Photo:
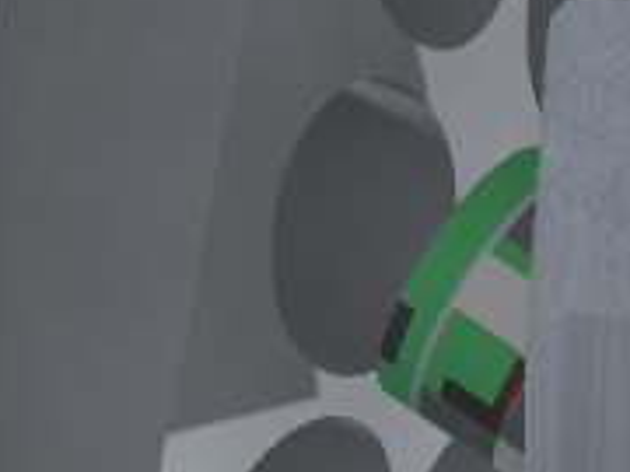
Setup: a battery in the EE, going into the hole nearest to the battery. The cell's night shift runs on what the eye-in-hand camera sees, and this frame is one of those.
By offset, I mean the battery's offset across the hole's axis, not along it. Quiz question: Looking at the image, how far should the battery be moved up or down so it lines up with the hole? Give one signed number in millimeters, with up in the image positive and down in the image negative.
+2 mm
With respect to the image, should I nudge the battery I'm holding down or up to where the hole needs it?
up
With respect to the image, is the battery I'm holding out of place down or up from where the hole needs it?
down
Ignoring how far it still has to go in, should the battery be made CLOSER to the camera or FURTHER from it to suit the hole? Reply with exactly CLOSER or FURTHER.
CLOSER
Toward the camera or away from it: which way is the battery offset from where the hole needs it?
Away
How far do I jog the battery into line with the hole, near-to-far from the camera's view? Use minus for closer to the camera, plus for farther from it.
-2 mm
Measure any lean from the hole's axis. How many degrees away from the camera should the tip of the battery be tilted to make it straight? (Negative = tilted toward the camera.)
12°
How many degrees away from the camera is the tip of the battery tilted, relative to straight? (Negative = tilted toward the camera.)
-12°
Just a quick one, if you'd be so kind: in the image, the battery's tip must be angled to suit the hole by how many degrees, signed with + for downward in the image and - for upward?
+20°
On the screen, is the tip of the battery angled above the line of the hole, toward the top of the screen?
Yes
